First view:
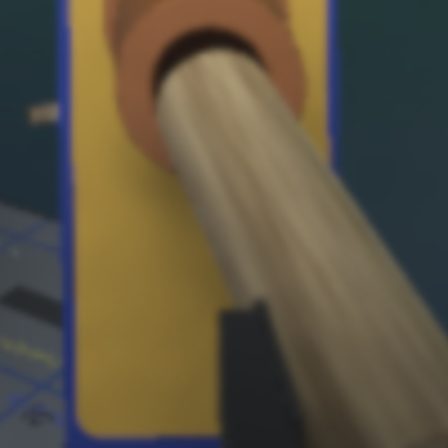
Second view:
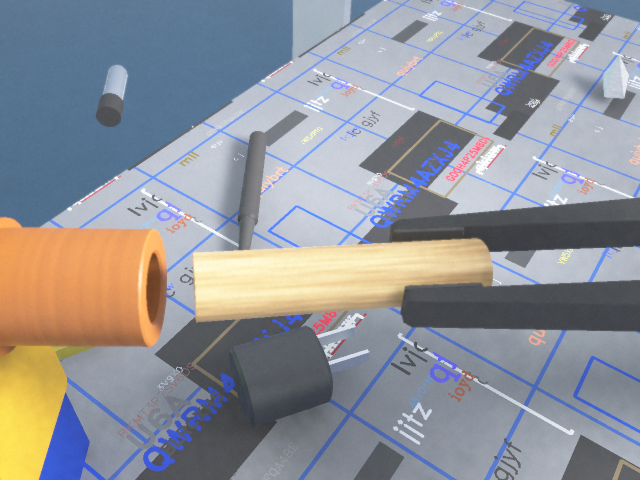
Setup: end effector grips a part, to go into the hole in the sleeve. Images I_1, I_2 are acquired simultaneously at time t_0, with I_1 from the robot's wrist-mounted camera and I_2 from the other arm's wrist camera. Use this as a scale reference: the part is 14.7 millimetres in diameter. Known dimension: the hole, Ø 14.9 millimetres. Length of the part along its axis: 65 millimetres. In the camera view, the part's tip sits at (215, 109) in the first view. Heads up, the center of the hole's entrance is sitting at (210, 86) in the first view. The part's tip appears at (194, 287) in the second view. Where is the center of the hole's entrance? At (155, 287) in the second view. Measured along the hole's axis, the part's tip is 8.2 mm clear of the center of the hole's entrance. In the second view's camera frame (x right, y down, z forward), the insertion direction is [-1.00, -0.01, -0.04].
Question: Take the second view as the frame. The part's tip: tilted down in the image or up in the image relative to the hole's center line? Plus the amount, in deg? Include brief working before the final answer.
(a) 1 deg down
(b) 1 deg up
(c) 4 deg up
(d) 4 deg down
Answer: Tip at (194, 287)
50 mm back along its center line: (416, 273)
If it were straight, that would be at (429, 289)
The difference has a component of 16.6 px up in the image
At about 4.52 px/mm, that's 16.6 / 4.52 = 3.7 mm
Its tail end leans asin(3.7 / 50) = 4° that way, so its tip points down in the image
So: d
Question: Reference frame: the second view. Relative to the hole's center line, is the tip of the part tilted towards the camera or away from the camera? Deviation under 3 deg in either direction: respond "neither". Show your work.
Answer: If it were straight, the part would be seen about 81° from end-on
It's seen about 91° from end-on
Its tail end leans 91 - 81 = 10° away from the camera, so its tip points towards the camera
So: Towards
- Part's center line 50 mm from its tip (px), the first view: (368, 383)
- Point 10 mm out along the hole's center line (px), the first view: (216, 115)
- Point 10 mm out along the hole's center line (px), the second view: (203, 288)
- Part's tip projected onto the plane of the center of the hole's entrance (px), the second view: (155, 287)
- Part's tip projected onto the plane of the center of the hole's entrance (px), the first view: (210, 86)
